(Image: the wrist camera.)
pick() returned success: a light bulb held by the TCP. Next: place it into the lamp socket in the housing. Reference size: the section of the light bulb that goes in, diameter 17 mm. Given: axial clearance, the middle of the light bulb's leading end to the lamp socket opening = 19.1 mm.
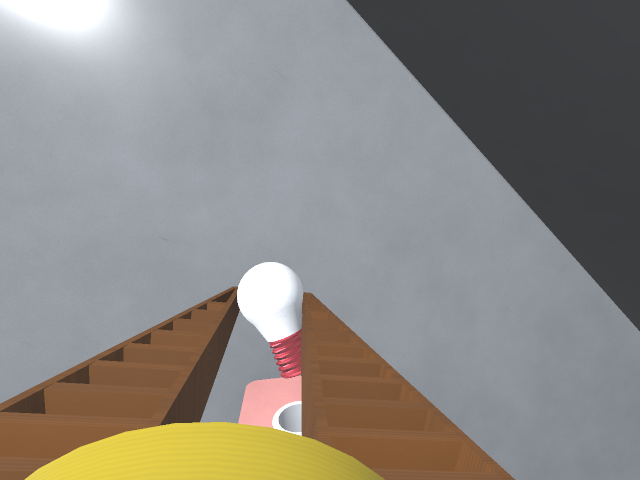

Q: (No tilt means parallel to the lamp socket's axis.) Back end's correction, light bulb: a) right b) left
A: a

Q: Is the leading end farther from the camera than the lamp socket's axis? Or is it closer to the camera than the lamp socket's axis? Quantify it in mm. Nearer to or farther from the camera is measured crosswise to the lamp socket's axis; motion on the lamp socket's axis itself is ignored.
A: 5.8 mm farther

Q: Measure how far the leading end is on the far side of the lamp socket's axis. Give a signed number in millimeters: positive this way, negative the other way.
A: 5.8

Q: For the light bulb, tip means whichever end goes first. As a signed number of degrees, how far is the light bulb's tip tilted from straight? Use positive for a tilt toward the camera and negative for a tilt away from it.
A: +11.3°
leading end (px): [298, 369]
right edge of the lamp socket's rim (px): [319, 414]
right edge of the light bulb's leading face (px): [314, 362]
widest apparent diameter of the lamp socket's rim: 41 px
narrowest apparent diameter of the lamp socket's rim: 28 px
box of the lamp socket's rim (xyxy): [278, 403, 319, 432]
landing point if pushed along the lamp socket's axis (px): [301, 408]
